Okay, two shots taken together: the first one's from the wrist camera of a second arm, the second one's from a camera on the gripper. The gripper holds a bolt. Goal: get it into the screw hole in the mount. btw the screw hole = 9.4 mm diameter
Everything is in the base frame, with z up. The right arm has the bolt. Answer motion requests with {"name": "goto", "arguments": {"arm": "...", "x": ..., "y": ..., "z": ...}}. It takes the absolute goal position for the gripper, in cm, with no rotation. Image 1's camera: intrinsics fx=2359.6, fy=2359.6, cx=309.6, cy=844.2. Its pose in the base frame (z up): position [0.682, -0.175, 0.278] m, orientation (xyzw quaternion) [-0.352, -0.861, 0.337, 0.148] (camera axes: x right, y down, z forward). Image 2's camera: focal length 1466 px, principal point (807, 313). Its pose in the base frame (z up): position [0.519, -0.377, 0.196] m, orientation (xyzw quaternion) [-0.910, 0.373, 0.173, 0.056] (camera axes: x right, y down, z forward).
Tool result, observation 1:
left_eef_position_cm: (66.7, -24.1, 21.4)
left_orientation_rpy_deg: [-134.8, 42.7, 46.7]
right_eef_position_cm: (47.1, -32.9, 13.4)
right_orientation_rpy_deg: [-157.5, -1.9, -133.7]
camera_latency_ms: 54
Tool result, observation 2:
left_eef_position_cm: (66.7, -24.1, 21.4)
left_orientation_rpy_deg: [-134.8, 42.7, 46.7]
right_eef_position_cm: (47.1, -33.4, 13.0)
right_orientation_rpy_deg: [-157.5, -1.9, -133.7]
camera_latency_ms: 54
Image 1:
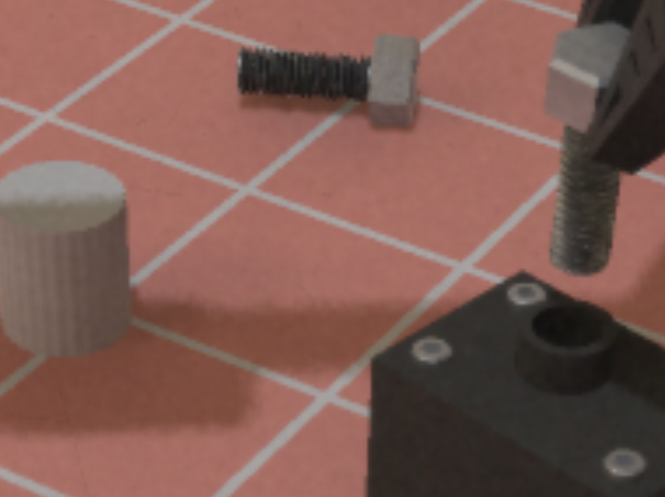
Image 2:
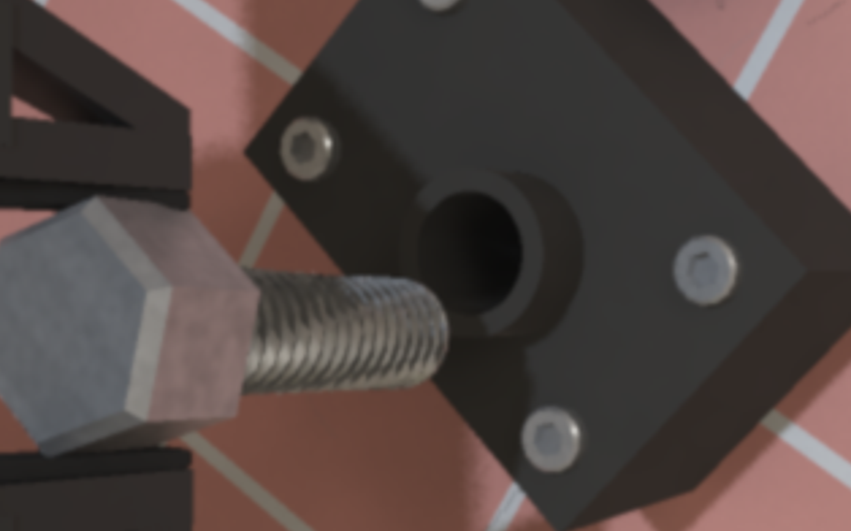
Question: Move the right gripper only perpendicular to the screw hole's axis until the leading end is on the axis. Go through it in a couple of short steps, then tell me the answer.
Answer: Now at (47.1, -33.4, 13.0)
Move by (0.5, 0.3, 0.0)
x: 47.1 + 0.5 = 47.6
y: -33.4 + 0.3 = -33.1
z: 13.0 + 0.0 = 13.0
Final answer: {"name": "goto", "arguments": {"arm": "right", "x": 47.6, "y": -33.1, "z": 13.0}}
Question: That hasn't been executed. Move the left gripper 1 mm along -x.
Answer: {"name": "goto", "arguments": {"arm": "left", "x": 66.6, "y": -24.1, "z": 21.4}}
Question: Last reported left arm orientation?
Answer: [-134.8, 42.7, 46.7]
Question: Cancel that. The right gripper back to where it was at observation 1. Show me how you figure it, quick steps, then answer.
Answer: Now at (47.1, -33.4, 13.0)
Move by (0.0, 0.5, 0.4)
x: 47.1 + 0.0 = 47.1
y: -33.4 + 0.5 = -32.9
z: 13.0 + 0.4 = 13.4
Final answer: {"name": "goto", "arguments": {"arm": "right", "x": 47.1, "y": -32.9, "z": 13.4}}
